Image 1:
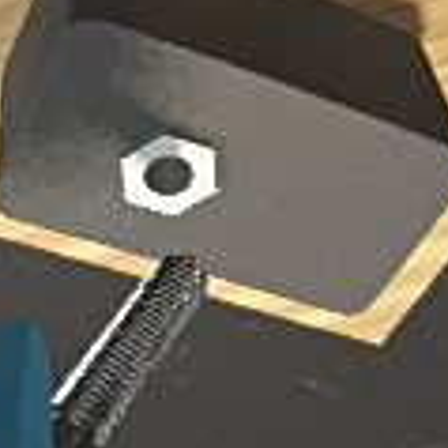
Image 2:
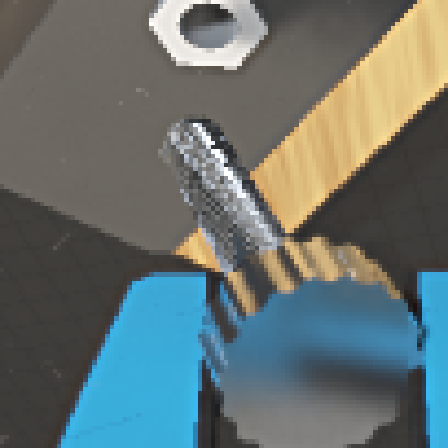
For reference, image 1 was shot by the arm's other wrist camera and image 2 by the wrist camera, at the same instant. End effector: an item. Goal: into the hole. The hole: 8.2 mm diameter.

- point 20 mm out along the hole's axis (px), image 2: (198,129)
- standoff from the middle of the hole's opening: 22 mm
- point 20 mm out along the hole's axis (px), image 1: (178,263)
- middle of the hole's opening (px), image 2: (208,26)
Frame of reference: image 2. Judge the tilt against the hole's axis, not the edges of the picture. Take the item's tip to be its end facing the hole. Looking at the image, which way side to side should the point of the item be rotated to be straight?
Right
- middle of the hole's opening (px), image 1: (169,176)
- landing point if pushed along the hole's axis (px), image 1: (173,178)
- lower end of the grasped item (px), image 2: (193,144)
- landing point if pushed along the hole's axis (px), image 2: (204,30)
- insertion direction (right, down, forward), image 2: [-0.01, -0.72, 0.69]
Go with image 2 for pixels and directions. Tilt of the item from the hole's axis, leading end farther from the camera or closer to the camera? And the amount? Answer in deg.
farther, 24 deg
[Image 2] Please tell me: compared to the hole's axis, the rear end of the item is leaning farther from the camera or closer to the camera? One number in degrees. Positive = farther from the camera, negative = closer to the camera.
-24
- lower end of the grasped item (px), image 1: (184,275)
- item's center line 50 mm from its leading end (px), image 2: (309,348)
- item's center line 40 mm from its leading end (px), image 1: (67,438)
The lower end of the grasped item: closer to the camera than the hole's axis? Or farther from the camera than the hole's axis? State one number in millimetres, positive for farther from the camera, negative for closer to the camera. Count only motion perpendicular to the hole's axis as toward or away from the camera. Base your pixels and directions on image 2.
1
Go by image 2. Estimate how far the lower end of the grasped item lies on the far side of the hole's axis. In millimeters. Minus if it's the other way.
1
